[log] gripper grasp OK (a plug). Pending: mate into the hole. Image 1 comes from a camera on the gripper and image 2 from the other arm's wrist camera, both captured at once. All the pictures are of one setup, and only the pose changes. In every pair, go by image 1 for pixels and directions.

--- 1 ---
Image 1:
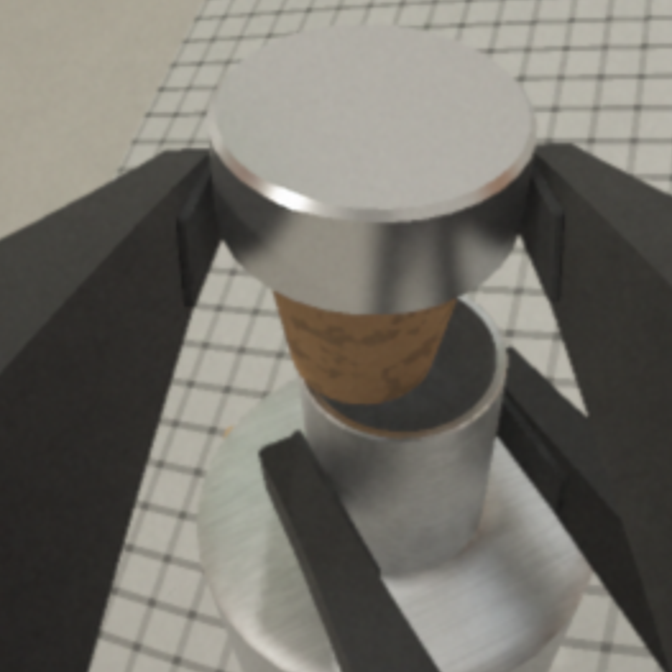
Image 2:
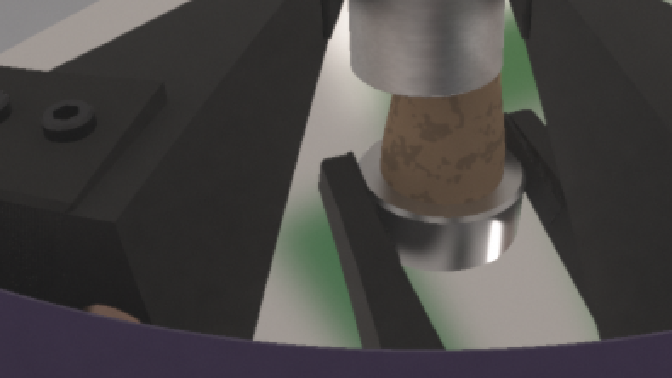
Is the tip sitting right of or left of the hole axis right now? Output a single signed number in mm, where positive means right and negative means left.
-6.2

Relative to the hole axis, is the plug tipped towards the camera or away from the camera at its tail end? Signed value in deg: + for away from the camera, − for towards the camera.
1

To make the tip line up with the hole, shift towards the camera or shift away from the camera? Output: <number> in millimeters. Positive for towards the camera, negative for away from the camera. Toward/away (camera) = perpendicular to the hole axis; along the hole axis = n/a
0.7

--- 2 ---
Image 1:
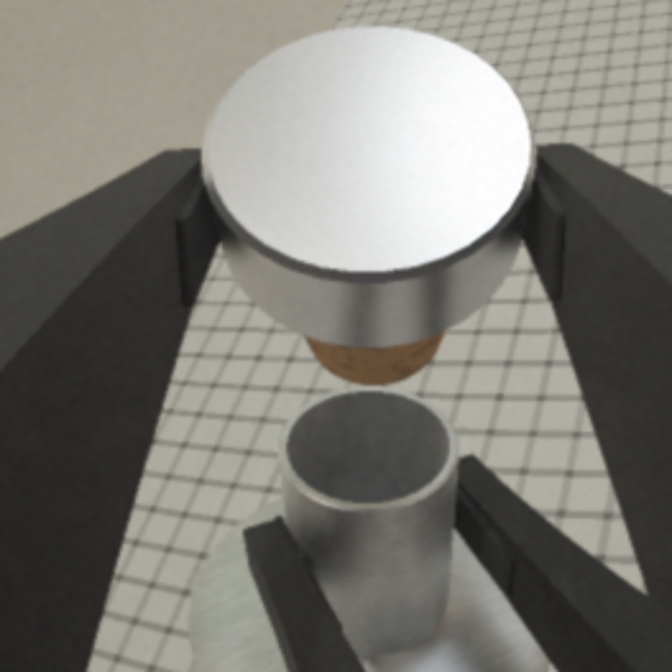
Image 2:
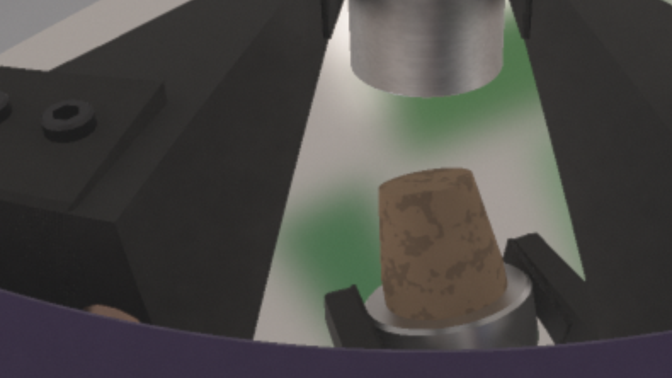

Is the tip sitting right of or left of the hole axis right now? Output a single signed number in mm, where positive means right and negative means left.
1.4

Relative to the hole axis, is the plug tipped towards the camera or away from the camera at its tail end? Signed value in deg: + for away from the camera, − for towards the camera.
-23

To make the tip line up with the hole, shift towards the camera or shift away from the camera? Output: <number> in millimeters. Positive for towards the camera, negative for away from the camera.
-2.6

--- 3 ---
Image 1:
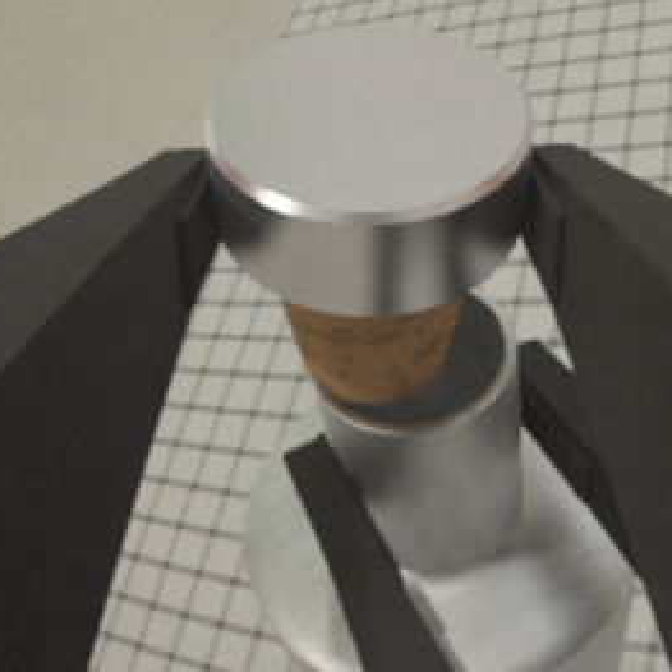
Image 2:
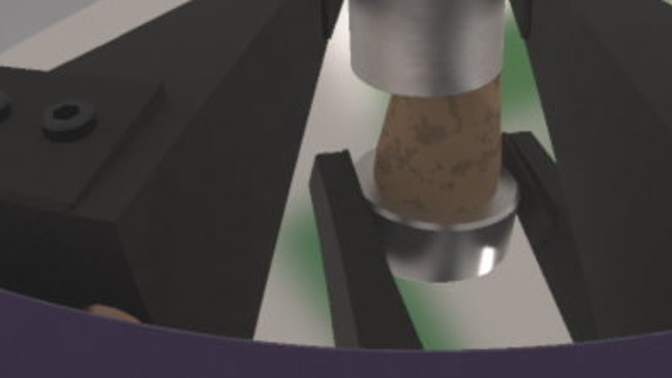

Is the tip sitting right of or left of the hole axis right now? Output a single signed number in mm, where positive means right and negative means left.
-5.9

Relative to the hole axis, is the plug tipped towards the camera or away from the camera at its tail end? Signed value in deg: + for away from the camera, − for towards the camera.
-2
